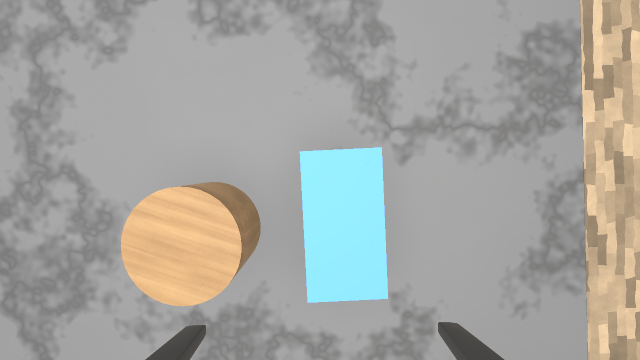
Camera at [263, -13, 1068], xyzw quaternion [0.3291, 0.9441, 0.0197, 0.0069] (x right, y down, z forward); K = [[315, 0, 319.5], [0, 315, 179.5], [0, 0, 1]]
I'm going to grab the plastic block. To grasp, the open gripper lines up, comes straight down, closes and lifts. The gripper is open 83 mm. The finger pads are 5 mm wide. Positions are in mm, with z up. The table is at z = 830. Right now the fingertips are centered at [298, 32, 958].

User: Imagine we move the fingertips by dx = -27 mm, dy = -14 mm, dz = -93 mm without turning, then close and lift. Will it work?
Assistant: Yes

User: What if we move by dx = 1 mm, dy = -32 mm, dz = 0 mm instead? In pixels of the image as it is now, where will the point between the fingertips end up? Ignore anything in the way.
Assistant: [262, 260]

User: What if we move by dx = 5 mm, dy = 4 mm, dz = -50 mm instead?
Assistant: [318, 291]

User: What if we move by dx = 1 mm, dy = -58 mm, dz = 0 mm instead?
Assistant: [216, 202]
